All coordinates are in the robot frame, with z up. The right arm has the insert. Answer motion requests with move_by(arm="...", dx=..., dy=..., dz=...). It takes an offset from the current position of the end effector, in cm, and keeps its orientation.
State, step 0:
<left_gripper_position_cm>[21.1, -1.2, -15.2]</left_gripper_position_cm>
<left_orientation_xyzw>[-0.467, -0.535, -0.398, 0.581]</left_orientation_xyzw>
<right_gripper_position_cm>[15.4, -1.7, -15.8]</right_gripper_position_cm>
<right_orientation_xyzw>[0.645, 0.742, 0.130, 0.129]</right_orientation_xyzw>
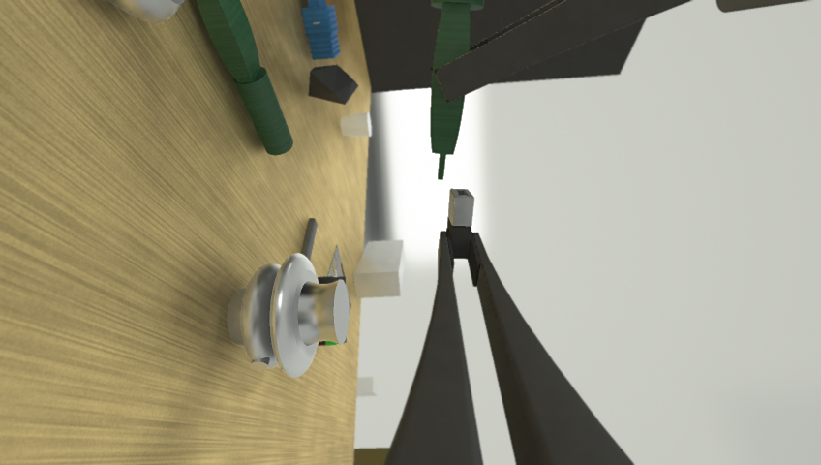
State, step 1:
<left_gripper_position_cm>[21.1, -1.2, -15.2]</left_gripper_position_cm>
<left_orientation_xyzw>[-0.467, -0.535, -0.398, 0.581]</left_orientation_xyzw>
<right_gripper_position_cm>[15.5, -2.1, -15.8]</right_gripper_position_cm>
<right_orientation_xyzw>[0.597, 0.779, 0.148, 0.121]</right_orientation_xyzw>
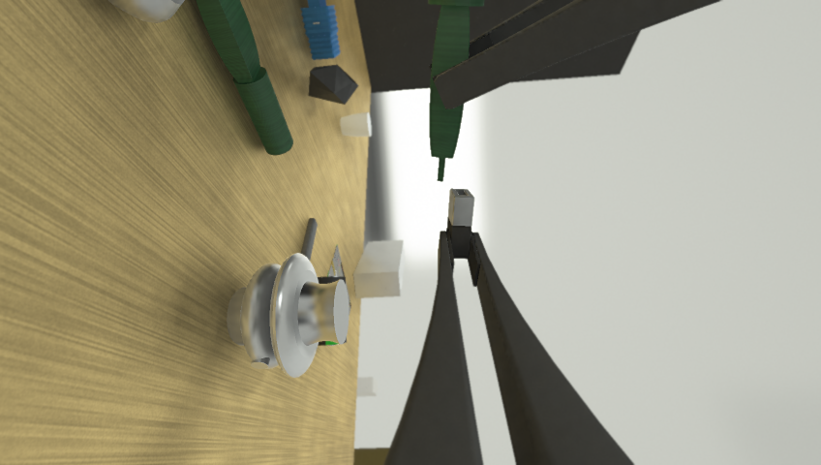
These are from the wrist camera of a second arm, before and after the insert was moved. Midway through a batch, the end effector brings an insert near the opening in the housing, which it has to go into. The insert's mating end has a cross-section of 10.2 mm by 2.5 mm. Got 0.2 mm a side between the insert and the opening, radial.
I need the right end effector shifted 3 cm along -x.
move_by(arm="right", dx=-3.0, dy=0.0, dz=0.0)

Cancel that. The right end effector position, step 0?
[15.4, -1.7, -15.8]
